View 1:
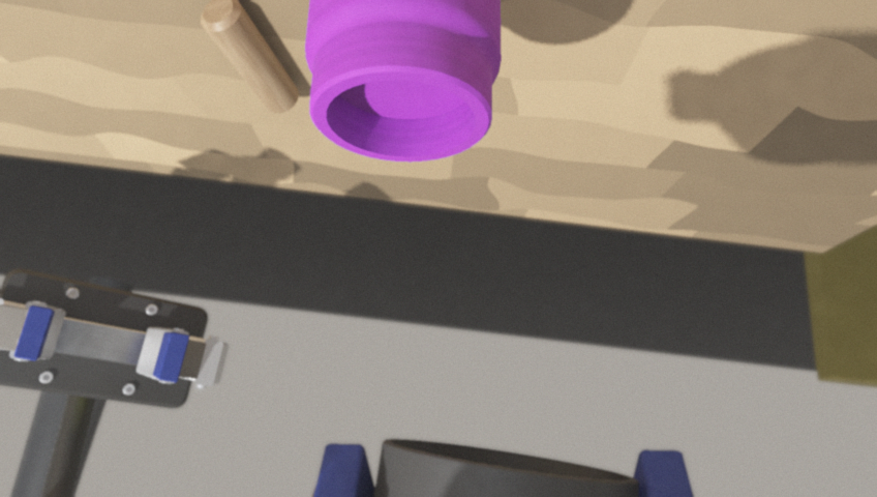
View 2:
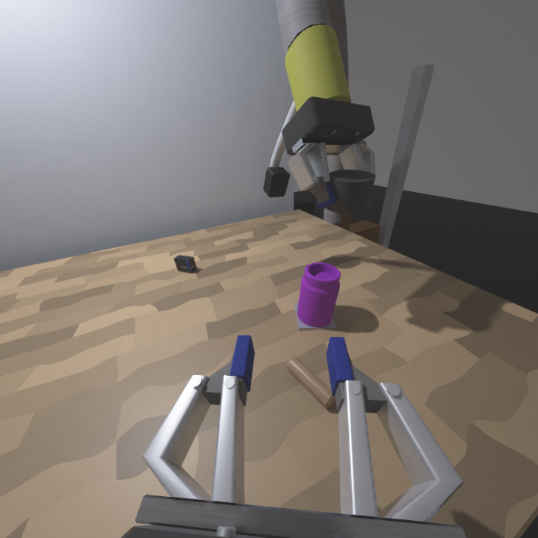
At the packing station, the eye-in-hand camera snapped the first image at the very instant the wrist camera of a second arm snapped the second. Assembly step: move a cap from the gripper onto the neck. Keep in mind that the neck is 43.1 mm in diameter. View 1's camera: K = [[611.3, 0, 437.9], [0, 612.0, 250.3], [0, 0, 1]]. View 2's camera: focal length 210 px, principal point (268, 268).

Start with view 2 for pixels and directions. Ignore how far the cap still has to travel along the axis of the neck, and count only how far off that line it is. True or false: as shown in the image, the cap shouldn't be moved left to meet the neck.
False
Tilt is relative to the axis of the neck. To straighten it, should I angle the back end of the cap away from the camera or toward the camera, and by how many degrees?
Away from the camera, 7.6 degrees
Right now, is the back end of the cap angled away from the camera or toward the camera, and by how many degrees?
Toward the camera, 7.6 degrees
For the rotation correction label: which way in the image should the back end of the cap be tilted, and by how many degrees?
Right, 2.2°
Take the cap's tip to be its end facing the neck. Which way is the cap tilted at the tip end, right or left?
Right
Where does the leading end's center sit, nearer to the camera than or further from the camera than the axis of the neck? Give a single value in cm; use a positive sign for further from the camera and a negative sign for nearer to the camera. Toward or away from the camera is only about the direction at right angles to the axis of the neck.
+2.26
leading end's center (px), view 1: (507, 458)
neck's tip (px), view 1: (401, 122)
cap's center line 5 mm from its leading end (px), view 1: (504, 486)
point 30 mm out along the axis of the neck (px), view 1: (396, 242)
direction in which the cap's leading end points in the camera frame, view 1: [0.14, -0.96, 0.24]
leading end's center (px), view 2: (345, 205)
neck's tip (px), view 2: (322, 270)
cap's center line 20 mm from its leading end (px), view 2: (348, 186)
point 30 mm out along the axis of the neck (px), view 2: (327, 248)
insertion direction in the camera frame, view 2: [-0.03, 0.85, 0.52]
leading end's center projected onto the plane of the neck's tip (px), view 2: (332, 263)
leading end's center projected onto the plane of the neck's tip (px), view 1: (502, 105)
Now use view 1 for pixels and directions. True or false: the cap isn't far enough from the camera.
True
